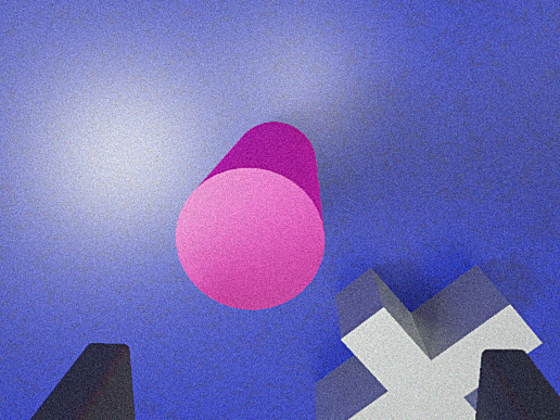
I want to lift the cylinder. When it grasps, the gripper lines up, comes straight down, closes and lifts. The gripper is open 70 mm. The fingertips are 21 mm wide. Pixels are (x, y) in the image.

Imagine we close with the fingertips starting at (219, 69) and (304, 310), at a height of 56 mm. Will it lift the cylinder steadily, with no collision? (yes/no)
yes
